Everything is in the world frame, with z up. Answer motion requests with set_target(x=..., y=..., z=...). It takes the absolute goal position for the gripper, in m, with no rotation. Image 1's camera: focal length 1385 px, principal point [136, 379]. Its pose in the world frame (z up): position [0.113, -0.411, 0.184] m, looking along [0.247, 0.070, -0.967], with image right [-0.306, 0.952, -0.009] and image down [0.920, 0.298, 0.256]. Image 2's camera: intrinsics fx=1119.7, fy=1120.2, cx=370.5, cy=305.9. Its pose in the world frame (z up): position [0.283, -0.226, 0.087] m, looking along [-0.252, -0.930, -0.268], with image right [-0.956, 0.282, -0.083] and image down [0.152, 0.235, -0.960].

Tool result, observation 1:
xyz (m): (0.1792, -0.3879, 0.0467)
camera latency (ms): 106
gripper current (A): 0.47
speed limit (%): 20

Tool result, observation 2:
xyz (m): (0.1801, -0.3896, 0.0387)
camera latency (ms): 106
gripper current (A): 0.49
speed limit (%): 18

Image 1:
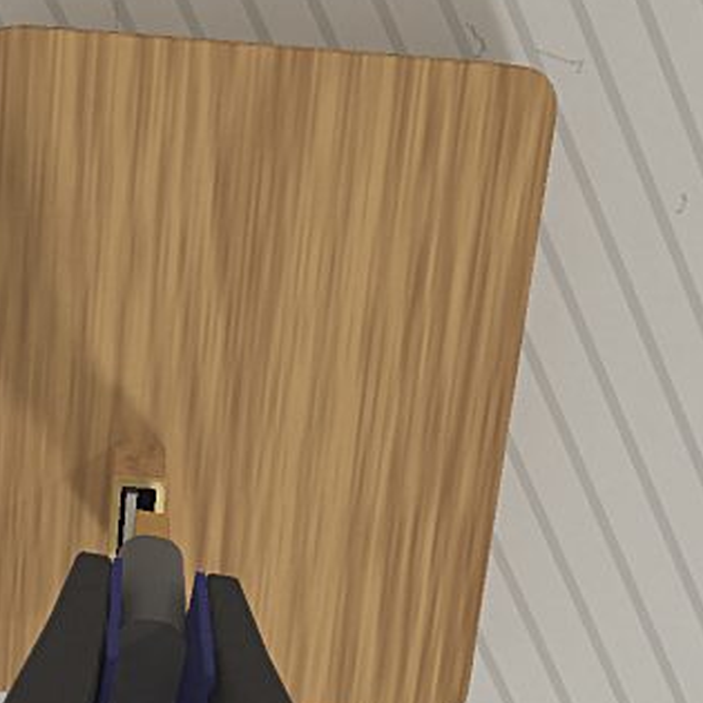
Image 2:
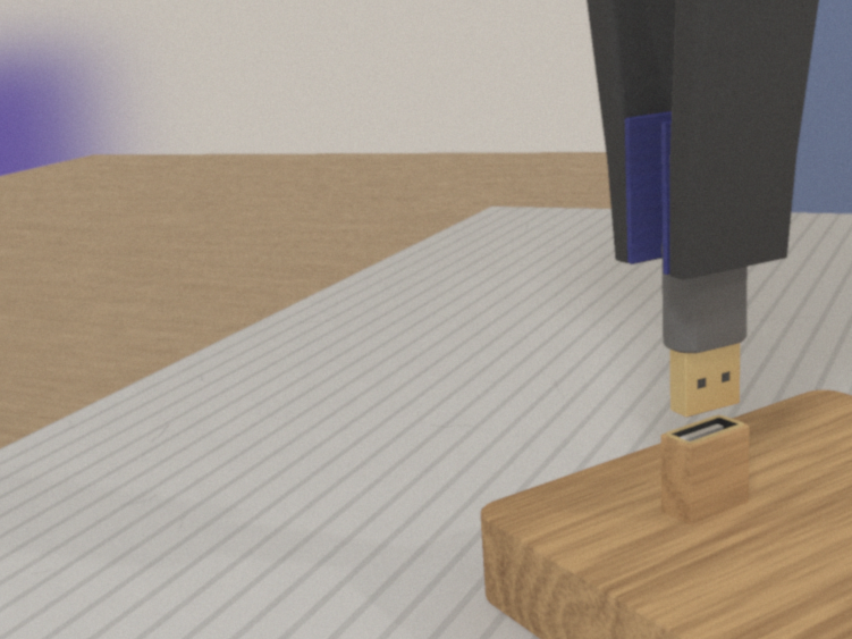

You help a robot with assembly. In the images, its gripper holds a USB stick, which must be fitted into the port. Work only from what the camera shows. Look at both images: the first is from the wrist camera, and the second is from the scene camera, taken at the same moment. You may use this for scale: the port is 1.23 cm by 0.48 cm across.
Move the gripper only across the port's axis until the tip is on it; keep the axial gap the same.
set_target(x=0.1791, y=-0.3912, z=0.0387)
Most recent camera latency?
106 ms
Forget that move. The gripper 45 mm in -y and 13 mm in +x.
set_target(x=0.1931, y=-0.4346, z=0.0387)
